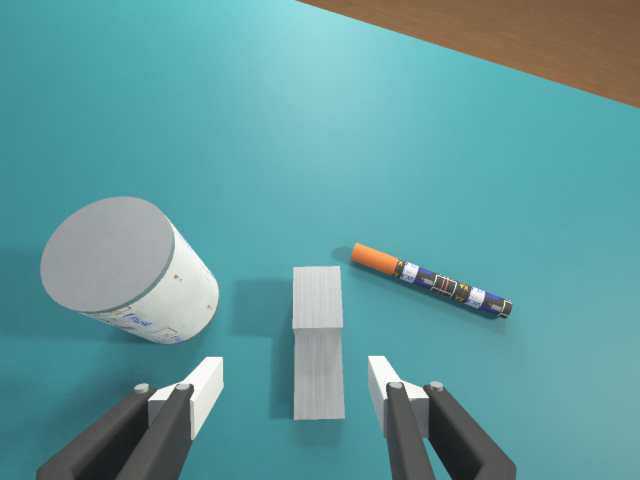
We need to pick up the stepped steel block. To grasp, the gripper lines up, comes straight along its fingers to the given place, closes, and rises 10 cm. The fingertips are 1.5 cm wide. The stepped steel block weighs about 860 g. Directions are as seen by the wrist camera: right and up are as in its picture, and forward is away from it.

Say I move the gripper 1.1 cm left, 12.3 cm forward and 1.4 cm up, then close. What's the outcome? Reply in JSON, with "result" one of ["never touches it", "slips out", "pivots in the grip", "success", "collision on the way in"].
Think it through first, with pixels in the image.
Open fingertips: (252, 297) and (333, 297)
Their height above the table: 1.7 cm
Way in: a finger hits the stepped steel block at (342, 317).
Answer: {"result": "collision on the way in"}

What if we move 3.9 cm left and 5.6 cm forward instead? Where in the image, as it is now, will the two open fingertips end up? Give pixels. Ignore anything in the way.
(187, 337) and (294, 337)

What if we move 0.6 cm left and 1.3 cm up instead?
(209, 345) and (354, 344)

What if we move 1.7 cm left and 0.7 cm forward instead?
(191, 367) and (330, 366)

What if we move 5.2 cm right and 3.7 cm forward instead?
(331, 347) and (448, 346)
